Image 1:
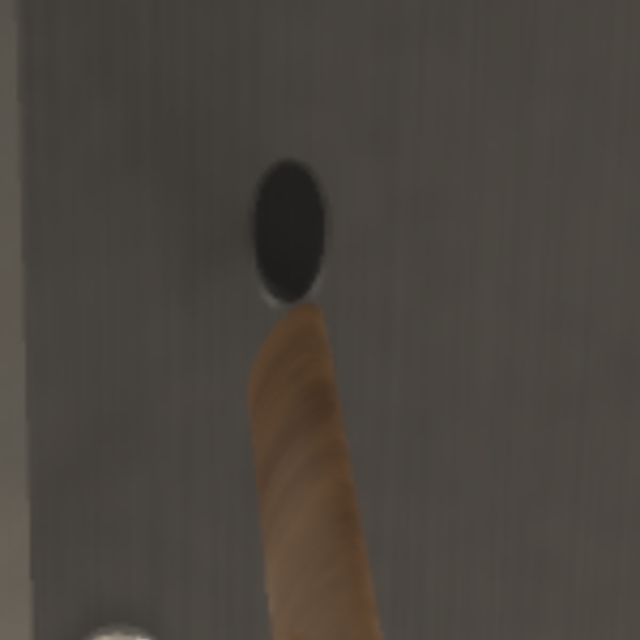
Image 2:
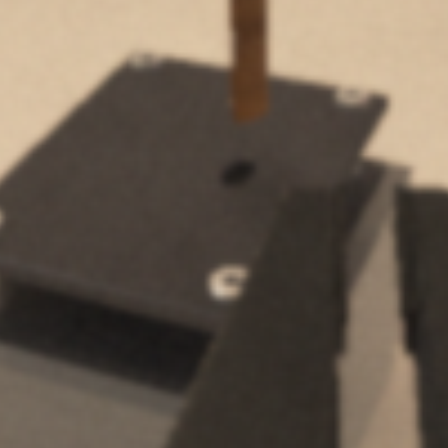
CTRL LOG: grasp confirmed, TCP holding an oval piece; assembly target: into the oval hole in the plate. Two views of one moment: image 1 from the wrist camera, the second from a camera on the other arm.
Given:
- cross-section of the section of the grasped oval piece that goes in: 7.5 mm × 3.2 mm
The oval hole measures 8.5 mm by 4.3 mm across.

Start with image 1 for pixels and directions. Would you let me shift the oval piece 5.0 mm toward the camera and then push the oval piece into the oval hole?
Not yet. Swing the oval piece's back end 2.2° left and 3.0° toward the camera, pivoting on its tip. Roll it 25.8° counterclockwise, as seen from its back end. Then make that move, and push it straight in.
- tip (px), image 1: (285, 359)
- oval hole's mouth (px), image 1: (289, 236)
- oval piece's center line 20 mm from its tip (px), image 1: (306, 508)
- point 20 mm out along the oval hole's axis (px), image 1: (294, 346)
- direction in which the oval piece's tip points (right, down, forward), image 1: [-0.03, -0.43, 0.90]
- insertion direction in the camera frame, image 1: [0.01, -0.38, 0.92]
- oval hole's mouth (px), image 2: (238, 171)
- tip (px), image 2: (251, 115)
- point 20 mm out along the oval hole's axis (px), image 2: (237, 58)
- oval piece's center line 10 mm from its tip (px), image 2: (249, 57)
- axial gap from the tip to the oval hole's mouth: 7.6 mm
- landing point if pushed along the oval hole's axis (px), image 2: (251, 156)
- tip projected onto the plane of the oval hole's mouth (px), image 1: (284, 317)
